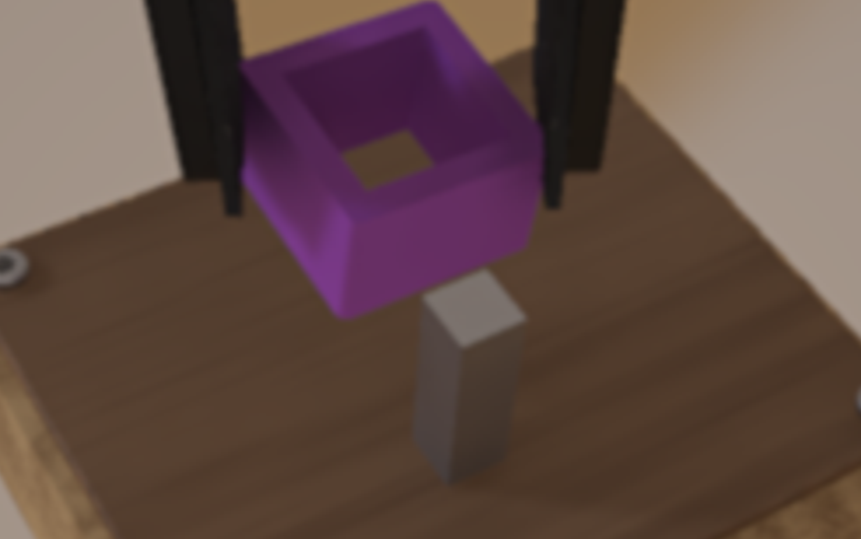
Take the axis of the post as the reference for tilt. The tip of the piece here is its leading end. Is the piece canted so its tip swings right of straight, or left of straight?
Left
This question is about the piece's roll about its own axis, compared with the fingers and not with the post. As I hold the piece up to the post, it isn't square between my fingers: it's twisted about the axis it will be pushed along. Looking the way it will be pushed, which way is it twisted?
Counterclockwise
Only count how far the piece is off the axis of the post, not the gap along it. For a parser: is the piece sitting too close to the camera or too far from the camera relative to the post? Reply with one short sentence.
It is too close to the camera.
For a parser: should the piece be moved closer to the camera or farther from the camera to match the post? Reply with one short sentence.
It should be moved farther from the camera.
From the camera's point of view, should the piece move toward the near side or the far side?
Toward the far side.
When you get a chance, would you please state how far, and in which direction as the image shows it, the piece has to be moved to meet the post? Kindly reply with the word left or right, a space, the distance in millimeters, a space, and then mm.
right 11 mm
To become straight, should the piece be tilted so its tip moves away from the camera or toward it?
It should be tilted so its tip moves toward the camera.
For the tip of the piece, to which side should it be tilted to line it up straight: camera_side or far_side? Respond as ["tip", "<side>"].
["tip", "camera_side"]
